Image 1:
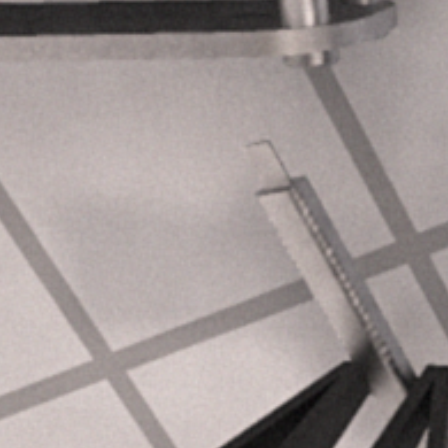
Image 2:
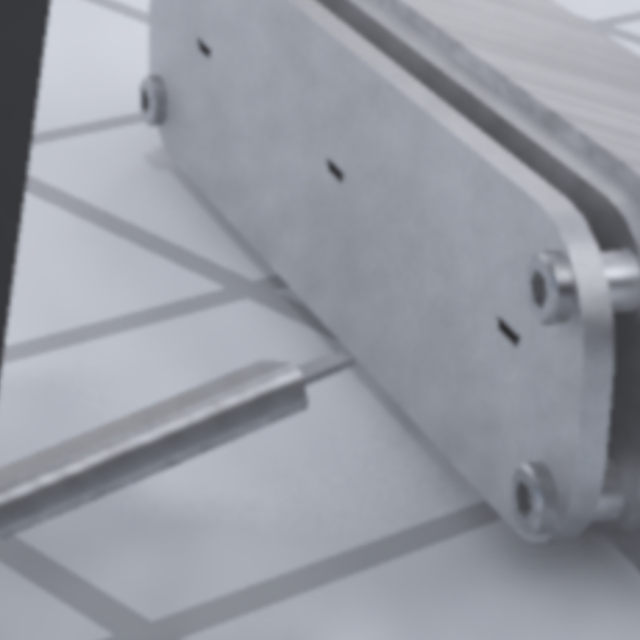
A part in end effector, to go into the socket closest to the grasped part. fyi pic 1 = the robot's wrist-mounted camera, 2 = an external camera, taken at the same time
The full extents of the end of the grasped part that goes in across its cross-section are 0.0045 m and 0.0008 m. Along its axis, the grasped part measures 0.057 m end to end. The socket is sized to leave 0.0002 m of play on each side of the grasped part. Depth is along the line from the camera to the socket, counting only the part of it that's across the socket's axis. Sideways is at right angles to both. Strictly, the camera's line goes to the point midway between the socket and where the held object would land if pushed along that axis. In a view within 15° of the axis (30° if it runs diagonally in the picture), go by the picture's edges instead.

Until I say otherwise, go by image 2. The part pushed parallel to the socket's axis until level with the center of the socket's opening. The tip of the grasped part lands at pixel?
(489, 343)
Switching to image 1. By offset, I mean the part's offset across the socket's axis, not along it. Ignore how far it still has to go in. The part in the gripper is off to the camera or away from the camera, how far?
Away from the camera, 3.7 mm.
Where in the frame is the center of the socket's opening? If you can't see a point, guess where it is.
(257, 38)
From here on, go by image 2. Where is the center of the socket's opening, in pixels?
(508, 332)
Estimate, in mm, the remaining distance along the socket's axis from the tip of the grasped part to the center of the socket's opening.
13.3 mm
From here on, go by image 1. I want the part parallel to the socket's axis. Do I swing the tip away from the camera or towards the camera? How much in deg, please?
1° away
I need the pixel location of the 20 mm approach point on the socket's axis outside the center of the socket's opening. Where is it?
(285, 199)
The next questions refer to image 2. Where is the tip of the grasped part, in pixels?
(343, 359)
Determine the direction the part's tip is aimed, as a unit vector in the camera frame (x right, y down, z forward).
[0.75, -0.27, 0.60]
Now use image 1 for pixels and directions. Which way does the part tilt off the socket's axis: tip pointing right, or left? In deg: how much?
18° left
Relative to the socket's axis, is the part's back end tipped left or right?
Right
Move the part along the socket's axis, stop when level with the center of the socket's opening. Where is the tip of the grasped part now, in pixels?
(237, 35)
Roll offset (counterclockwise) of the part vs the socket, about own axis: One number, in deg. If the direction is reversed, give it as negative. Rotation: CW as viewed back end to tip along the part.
16
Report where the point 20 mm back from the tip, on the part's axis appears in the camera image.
(331, 274)
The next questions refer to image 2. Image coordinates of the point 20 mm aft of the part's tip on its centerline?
(139, 445)
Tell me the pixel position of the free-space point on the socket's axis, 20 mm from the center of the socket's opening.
(282, 356)
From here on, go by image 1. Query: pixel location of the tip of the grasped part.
(256, 143)
